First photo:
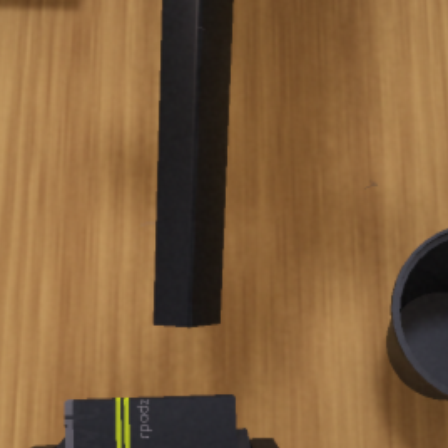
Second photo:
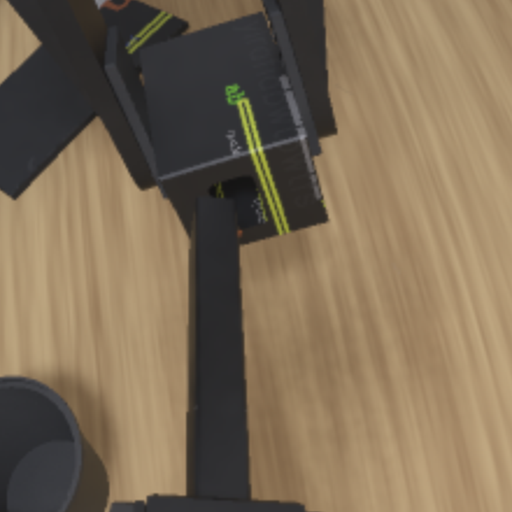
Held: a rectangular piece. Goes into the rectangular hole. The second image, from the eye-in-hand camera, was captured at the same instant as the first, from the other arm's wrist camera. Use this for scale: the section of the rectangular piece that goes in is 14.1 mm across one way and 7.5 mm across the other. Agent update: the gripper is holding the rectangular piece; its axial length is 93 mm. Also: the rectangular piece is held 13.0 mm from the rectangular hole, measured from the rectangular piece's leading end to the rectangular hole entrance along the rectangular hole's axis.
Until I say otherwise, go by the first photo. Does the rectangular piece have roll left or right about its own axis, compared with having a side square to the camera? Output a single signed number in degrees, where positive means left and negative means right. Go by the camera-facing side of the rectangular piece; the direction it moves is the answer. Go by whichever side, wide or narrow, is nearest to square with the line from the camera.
26
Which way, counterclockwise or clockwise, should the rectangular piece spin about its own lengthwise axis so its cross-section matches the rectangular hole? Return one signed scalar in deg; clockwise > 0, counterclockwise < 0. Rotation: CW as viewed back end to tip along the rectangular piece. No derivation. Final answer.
-24
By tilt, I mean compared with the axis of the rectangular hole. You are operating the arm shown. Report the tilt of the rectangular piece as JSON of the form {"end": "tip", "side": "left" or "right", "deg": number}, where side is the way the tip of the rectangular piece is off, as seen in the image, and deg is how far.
{"end": "tip", "side": "left", "deg": 3}
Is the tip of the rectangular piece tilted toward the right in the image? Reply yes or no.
no
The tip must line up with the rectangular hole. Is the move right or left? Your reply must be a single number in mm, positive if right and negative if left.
-4
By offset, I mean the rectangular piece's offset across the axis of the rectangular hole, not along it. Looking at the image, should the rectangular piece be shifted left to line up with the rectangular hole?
Yes
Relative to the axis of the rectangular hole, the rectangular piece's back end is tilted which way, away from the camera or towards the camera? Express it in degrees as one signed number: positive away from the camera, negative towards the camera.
-12
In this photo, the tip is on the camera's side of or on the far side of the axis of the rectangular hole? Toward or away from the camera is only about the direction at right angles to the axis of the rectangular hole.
camera's side
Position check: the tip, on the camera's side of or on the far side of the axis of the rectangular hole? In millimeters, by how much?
11 mm to the camera's side
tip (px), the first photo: x=187, y=324
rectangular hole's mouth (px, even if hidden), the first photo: x=167, y=398
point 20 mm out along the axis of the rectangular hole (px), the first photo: x=165, y=297
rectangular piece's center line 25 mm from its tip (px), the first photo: x=192, y=183
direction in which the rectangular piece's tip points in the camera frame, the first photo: [-0.04, 0.99, 0.13]
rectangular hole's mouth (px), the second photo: x=238, y=204
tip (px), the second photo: x=212, y=227
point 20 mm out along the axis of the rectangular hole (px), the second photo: x=255, y=280
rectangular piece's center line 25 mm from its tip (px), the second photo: x=213, y=321
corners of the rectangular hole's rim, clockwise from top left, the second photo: x=205, y=186, x=251, y=173, x=269, y=221, x=227, y=233
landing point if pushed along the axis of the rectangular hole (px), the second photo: x=202, y=178
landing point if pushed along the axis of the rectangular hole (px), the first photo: x=190, y=396
